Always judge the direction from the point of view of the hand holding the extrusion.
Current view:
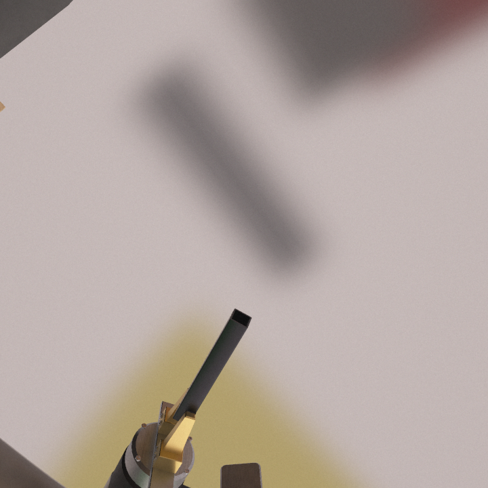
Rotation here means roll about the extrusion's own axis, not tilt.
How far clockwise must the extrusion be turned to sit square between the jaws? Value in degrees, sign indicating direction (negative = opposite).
15
